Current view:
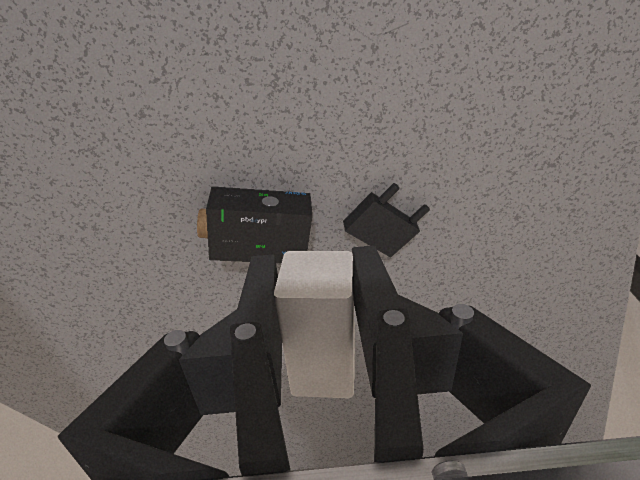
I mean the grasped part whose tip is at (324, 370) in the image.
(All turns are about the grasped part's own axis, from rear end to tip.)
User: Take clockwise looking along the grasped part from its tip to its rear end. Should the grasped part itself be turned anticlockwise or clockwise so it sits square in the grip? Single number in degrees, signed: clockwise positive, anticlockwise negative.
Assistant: 9
